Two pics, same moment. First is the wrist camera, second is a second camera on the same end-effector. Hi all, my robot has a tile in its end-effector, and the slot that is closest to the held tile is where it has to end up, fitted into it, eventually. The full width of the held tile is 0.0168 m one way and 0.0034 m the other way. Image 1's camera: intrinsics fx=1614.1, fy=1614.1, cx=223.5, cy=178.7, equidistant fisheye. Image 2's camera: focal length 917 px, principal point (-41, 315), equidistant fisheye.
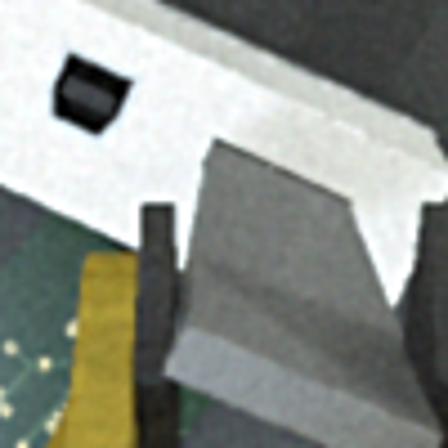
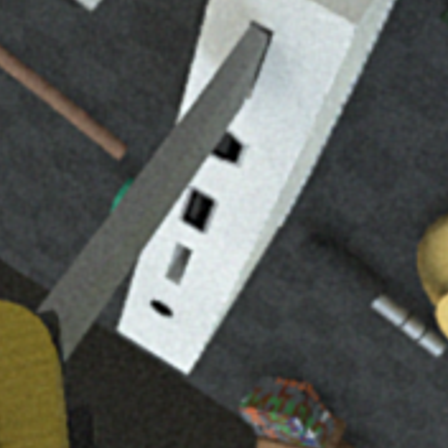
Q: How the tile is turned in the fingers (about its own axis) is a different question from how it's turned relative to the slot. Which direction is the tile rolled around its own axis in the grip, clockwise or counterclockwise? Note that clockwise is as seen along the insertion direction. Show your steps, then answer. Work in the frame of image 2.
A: Across its leading end, its midline runs from (237, 61) to (256, 71)
Square in the fingers, that would run from (237, 65) to (256, 68)
So it's rolled about 25° clockwise
So: Clockwise
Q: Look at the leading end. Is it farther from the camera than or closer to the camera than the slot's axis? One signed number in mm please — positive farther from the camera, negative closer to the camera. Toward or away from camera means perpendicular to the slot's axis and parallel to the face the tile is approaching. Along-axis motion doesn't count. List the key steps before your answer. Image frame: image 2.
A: Leading end at (247, 66), slot at (250, 61)
Gap along the axis ≈ 1.5 mm
Pushed straight in, it lands at (250, 60)
Its miss has a component of 0.4 px closer to the camera
Scale that way ≈ 4.05 px/mm
Offset = 0.4 / 4.05 = 0.1 mm
So: -0.1
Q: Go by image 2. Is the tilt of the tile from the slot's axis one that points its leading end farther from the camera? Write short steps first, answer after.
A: If it were straight, the tile would be seen about 48° from end-on
It's seen about 44° from end-on
Its rear end leans 48 - 44 = 4° closer to the camera, so its leading end points farther from the camera
So: Yes
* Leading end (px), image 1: (276, 186)
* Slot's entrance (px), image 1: (276, 184)
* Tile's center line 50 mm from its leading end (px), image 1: (288, 277)
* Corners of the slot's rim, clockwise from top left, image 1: (213, 135), (353, 201), (338, 233), (198, 168)
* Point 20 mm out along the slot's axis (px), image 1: (266, 205)
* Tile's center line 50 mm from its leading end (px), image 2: (91, 283)
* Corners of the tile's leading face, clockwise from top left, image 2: (250, 24), (269, 34), (243, 105), (225, 95)
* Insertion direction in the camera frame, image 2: [0.58, -0.75, 0.32]
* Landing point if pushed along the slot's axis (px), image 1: (276, 185)
